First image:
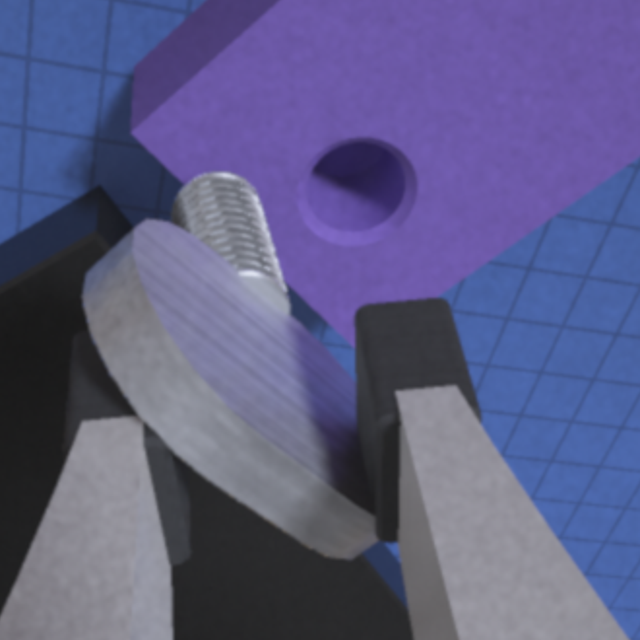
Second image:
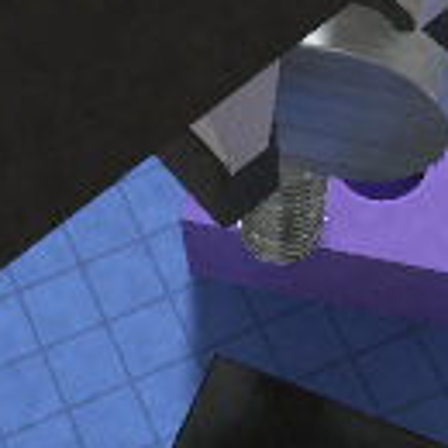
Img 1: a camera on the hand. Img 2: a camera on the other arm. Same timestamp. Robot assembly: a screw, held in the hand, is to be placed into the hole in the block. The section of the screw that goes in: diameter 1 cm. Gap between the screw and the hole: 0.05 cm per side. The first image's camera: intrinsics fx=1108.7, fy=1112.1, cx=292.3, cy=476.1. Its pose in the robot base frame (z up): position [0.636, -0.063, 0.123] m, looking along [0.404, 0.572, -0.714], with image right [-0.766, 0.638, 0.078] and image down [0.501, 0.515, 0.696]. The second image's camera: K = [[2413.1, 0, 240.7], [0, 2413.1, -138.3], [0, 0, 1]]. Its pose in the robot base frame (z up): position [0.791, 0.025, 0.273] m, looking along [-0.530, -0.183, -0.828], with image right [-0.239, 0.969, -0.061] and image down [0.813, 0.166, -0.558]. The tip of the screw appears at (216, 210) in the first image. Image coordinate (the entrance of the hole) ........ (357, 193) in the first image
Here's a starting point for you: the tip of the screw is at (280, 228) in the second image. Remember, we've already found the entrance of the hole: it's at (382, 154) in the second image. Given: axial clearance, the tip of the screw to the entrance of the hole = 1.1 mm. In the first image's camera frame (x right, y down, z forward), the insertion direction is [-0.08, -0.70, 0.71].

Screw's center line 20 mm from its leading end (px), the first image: (242, 318)
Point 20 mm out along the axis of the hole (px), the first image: (382, 300)
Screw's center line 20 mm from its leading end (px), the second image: (285, 139)
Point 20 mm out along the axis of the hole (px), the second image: (379, 72)
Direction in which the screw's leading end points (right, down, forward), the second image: [-0.01, 0.61, 0.79]
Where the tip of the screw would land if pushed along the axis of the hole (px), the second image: (281, 232)
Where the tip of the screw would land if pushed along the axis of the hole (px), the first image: (216, 205)
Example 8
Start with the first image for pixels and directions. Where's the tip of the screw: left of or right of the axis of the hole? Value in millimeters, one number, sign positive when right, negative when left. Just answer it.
-15.5
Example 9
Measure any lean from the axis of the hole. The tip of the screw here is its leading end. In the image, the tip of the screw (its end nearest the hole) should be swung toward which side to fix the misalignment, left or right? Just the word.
right
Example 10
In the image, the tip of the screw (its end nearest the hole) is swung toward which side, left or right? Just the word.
left
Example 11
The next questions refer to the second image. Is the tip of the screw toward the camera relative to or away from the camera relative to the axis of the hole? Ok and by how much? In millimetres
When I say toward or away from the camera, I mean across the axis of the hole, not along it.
Toward, 9.3 mm
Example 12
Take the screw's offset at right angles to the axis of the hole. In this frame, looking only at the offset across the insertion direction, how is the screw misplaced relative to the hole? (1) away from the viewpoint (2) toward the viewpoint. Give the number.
2
